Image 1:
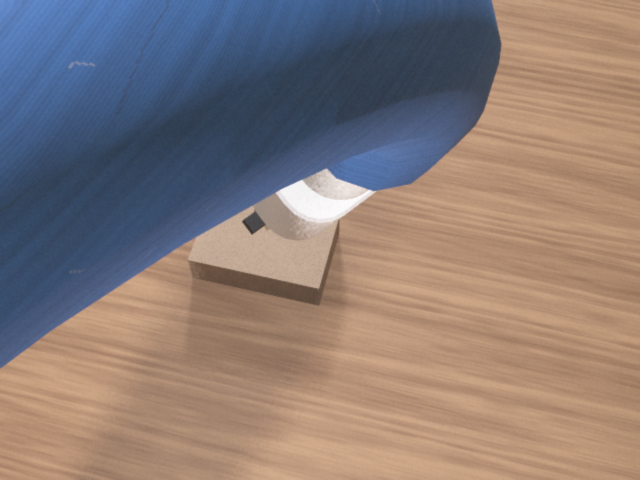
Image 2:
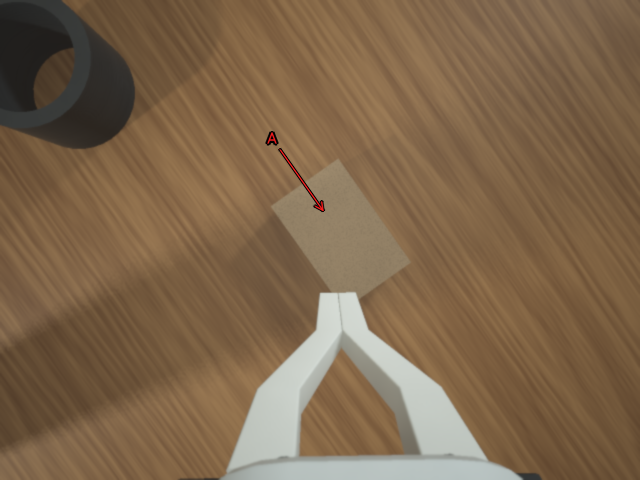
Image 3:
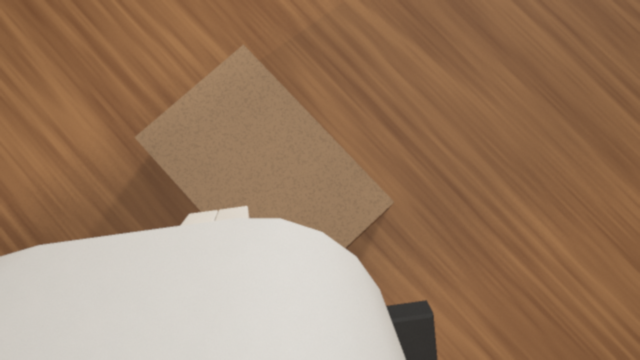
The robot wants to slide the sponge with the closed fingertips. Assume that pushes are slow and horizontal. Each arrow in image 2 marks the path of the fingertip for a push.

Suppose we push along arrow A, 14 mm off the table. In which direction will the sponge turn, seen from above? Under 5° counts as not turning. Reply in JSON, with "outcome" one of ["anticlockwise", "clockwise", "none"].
{"outcome": "none"}
